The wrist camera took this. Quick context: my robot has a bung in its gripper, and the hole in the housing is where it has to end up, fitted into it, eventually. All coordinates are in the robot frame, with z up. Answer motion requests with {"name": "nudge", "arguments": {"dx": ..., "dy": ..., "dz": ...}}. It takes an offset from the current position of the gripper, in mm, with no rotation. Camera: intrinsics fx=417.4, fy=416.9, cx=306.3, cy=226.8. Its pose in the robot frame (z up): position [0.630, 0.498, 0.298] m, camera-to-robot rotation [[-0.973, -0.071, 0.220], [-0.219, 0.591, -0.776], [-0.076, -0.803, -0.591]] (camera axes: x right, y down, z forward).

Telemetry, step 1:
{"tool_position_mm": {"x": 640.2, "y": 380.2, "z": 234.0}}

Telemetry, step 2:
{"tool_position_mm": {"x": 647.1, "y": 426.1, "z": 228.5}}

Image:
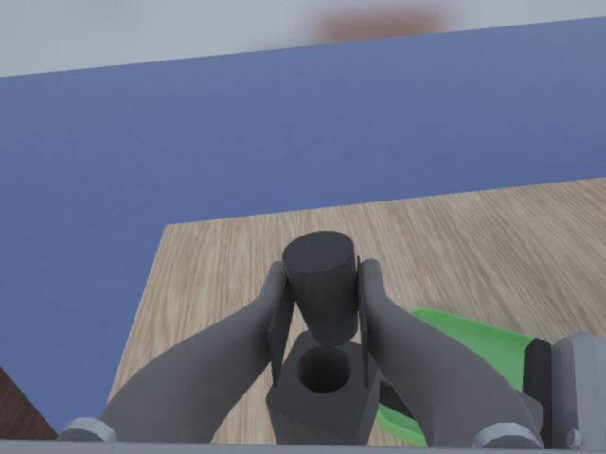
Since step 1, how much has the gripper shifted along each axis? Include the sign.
{"x": 6.9, "y": 45.9, "z": -5.5}
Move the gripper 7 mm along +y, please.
{"name": "nudge", "arguments": {"dx": 0.0, "dy": 7.0, "dz": 0.0}}
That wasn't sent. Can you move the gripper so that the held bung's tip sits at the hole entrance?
{"name": "nudge", "arguments": {"dx": 3.8, "dy": -1.6, "dz": -19.4}}
